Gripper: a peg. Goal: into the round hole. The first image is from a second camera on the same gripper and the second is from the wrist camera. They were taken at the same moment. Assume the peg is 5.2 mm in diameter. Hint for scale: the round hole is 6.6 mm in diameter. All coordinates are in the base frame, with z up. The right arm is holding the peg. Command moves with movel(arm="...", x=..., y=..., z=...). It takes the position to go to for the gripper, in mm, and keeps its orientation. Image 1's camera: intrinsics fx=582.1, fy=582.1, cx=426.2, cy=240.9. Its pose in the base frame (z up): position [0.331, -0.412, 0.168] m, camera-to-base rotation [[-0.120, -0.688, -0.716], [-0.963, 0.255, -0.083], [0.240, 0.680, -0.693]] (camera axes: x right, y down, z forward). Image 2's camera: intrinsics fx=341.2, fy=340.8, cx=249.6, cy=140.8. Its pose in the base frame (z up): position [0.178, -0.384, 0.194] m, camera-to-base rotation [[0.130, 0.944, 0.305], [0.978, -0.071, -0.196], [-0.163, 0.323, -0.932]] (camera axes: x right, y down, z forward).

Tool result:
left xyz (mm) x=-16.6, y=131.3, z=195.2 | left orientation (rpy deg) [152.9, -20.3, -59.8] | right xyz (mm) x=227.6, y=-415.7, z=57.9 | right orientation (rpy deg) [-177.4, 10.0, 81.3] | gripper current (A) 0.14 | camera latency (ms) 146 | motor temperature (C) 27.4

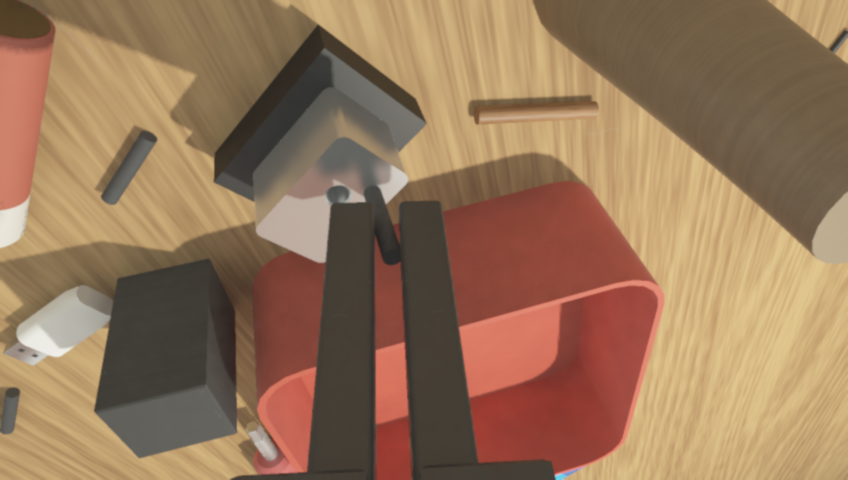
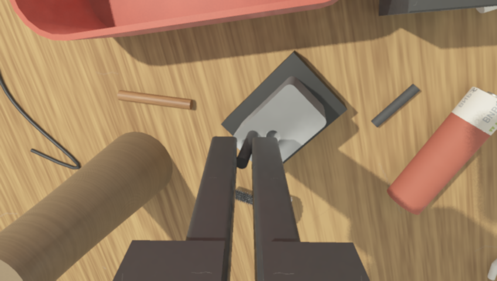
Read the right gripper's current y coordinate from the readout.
-415.7
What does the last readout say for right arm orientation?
[-177.4, 10.0, 81.3]
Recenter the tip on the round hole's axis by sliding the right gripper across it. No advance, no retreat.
movel(arm="right", x=229.4, y=-406.3, z=57.9)
